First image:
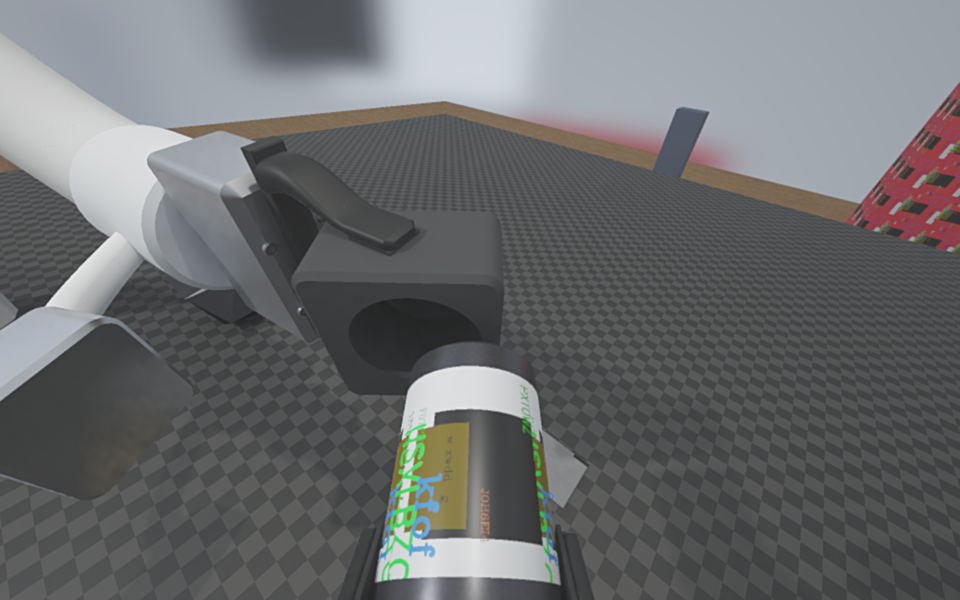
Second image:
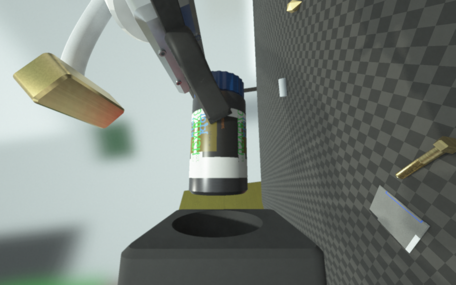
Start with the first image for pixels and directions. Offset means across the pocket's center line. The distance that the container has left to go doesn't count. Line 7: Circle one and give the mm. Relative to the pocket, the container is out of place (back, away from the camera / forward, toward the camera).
Forward, toward the camera, 3.4 mm

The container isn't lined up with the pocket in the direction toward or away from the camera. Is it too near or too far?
Too near

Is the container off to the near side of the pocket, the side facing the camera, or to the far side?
near

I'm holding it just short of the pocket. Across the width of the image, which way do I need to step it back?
To the left.

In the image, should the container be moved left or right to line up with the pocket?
Left
